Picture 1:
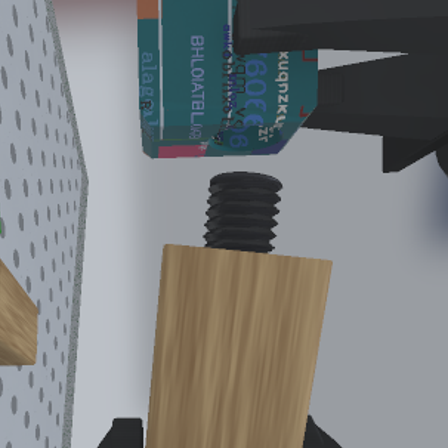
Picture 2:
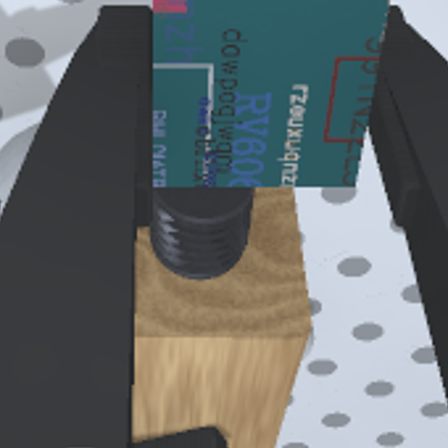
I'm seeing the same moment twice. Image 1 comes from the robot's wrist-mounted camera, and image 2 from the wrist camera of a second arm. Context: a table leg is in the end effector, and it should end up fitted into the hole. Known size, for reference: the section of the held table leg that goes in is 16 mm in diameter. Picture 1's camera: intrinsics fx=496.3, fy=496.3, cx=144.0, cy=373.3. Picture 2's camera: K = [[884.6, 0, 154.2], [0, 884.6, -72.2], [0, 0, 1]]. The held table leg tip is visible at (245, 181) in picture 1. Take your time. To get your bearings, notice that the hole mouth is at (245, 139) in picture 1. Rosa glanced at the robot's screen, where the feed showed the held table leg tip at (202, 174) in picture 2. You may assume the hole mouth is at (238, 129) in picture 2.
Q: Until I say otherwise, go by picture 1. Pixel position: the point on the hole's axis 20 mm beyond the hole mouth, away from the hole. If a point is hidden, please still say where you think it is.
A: (245, 232)
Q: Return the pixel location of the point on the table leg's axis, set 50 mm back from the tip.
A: (218, 409)
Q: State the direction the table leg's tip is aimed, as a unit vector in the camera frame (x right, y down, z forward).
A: [0.10, -0.99, -0.12]
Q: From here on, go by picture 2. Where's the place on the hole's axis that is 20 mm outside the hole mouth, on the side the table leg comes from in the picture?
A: (231, 222)
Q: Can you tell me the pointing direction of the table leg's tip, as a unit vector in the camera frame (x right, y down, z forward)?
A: [0.01, -0.76, -0.65]
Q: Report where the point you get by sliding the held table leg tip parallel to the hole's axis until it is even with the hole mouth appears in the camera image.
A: (204, 124)
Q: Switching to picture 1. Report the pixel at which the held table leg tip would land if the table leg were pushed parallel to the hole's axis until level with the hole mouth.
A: (245, 132)
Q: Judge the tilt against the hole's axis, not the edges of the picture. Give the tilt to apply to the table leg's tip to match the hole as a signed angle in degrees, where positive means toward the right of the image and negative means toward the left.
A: -7°
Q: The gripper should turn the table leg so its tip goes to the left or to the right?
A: So the tip goes to the left.
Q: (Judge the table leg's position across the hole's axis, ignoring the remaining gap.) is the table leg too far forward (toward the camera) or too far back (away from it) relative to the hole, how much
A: too far forward, 4.8 mm
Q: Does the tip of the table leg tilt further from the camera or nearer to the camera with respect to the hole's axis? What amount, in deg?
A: Further, 2°
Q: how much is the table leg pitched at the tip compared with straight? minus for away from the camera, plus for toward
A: -2°
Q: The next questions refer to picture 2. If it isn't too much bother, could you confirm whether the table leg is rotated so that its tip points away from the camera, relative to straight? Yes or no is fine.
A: No
